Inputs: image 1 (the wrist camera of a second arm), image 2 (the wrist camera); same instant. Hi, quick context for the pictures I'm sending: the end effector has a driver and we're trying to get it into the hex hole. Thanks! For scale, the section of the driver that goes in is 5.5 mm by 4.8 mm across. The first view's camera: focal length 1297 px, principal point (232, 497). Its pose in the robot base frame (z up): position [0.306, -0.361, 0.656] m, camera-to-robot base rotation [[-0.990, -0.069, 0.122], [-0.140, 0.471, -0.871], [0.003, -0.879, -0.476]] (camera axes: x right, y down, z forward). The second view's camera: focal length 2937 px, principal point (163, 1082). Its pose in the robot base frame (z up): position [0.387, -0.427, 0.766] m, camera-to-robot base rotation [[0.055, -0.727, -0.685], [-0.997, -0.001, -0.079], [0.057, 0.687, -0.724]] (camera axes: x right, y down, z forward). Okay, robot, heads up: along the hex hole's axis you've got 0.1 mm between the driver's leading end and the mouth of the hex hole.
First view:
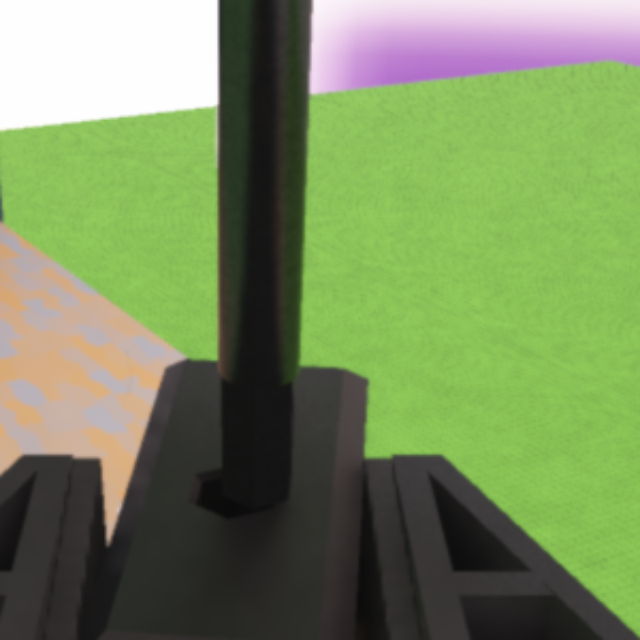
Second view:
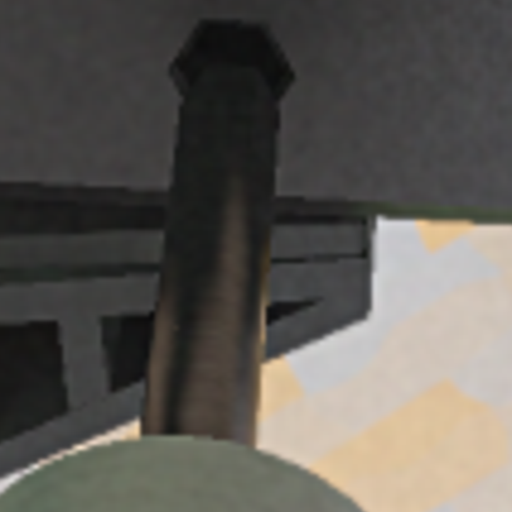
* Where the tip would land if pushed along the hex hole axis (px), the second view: (230, 103)
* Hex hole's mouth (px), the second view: (231, 74)
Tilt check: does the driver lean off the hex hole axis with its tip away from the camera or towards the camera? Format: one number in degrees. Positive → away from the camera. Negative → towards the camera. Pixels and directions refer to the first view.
0
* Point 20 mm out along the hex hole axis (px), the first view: (234, 229)
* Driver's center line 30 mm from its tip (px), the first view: (263, 67)
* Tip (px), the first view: (256, 490)
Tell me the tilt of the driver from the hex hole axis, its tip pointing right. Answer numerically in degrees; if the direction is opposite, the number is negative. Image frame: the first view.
0
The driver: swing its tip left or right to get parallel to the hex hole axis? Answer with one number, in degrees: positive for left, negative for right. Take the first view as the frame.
0
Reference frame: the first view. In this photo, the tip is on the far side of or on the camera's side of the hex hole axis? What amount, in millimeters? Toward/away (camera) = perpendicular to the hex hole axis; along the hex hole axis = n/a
Camera's side, 0.1 mm
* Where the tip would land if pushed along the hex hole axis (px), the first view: (256, 491)
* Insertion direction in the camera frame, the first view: [0.00, 0.82, 0.57]
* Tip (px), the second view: (230, 104)
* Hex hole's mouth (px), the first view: (233, 490)
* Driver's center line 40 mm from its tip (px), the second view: (192, 501)
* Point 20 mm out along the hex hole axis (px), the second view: (214, 251)
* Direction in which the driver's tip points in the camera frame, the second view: [0.06, -0.69, 0.72]
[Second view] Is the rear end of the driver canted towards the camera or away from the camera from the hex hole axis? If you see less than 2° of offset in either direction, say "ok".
ok
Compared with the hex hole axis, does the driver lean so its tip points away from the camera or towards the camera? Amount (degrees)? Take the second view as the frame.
0°
